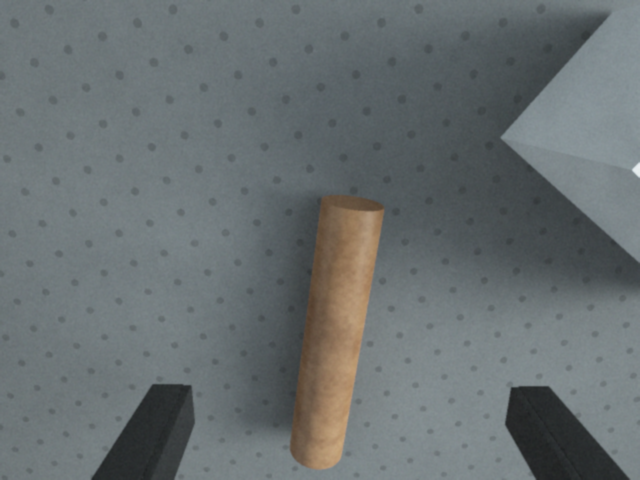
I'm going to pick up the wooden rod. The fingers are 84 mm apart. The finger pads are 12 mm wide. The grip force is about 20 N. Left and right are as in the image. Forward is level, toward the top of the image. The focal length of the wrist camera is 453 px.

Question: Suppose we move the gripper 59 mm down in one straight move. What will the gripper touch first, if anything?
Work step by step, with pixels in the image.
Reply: Path of the gripper's tip: (351, 404) to (340, 306)
Height above the table: 49 mm to -9 mm
After 50 mm, a finger hits the table at (456, 303).
Answer: The table
